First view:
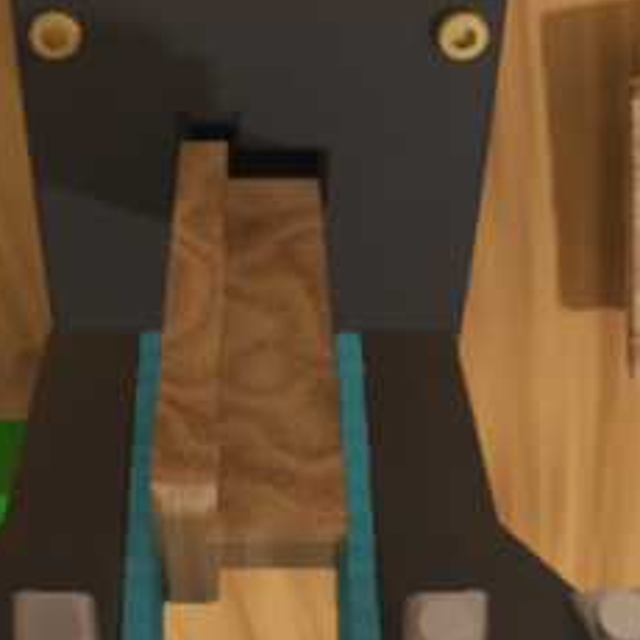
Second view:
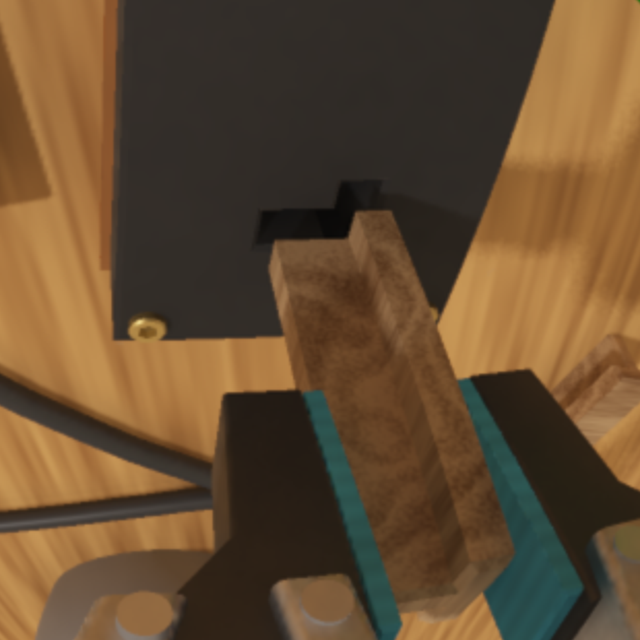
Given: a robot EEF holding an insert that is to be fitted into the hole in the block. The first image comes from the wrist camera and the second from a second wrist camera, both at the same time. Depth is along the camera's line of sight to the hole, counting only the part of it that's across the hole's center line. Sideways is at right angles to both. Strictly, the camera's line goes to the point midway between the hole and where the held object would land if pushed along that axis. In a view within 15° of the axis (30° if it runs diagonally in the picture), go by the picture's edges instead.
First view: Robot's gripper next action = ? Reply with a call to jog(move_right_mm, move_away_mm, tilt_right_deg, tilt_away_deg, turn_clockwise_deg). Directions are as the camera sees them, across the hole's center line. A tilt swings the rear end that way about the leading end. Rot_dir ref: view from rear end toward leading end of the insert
jog(0.2, 0.0, 0, 0, 0)
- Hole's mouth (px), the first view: (252, 176)
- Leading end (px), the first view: (250, 194)
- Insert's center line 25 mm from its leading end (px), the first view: (250, 325)
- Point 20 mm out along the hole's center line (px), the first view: (252, 273)
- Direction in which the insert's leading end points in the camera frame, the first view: [0.00, -0.62, 0.79]
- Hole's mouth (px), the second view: (317, 229)
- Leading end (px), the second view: (324, 248)
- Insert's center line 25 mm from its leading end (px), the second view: (364, 385)
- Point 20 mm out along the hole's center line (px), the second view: (347, 330)
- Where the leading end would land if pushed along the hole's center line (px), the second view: (318, 229)
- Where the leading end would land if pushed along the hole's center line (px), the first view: (250, 176)
